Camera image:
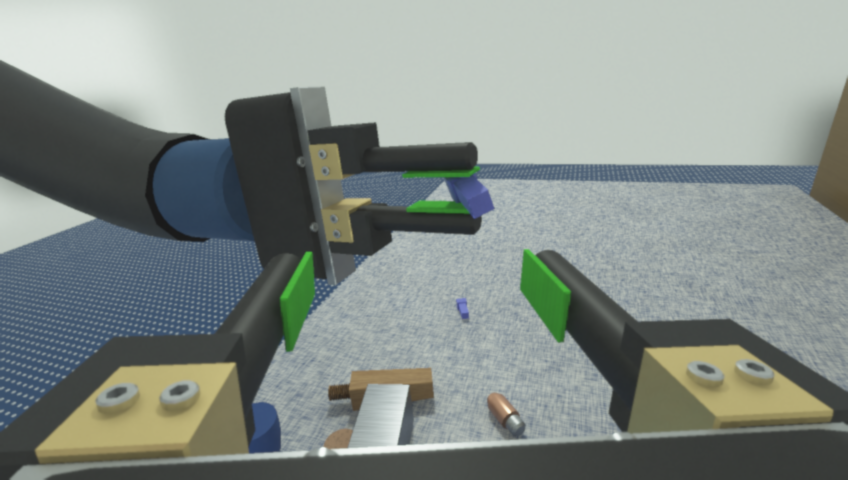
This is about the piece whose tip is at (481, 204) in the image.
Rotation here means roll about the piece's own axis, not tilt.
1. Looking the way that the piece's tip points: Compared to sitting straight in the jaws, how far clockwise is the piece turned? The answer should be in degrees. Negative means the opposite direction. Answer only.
18
